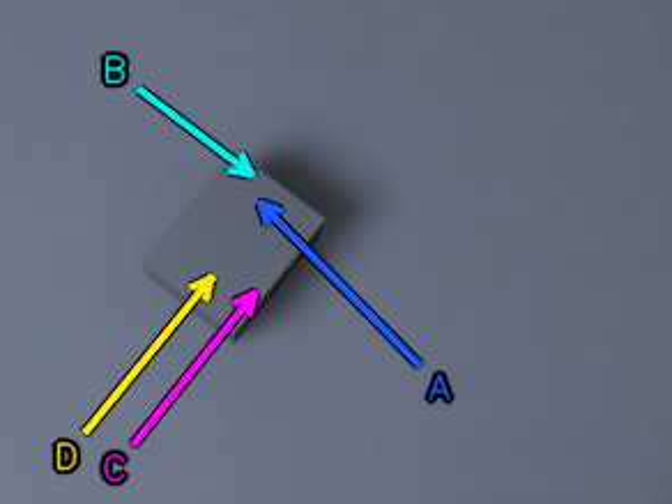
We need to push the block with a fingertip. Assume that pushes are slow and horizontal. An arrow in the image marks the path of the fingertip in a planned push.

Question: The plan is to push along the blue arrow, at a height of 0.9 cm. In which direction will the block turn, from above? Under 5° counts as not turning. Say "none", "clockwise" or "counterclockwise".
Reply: counterclockwise
